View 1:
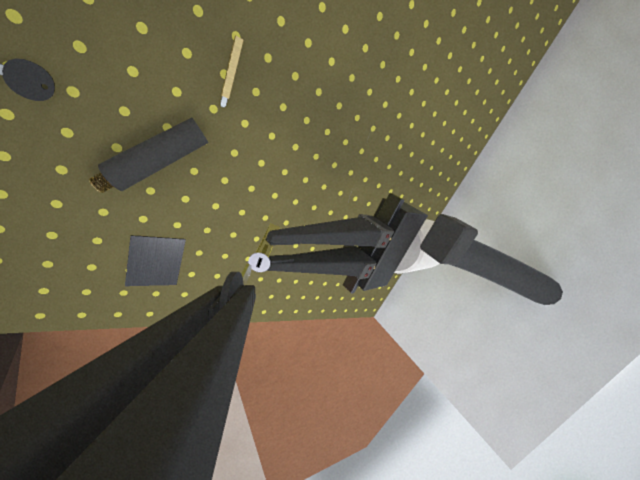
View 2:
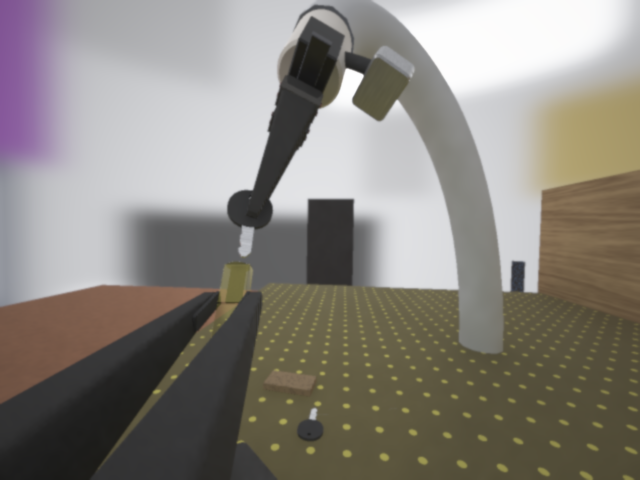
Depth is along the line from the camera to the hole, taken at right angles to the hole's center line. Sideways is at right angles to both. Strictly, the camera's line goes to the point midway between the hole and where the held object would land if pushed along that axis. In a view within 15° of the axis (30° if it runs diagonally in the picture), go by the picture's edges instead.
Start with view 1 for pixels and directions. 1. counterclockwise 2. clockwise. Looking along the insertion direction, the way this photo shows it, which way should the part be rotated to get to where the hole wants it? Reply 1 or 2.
2
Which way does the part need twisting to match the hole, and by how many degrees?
Clockwise, 18.9°
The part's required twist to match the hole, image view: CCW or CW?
CW
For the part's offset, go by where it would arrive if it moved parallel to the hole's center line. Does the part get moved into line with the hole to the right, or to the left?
right
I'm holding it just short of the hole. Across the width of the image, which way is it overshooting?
To the left.
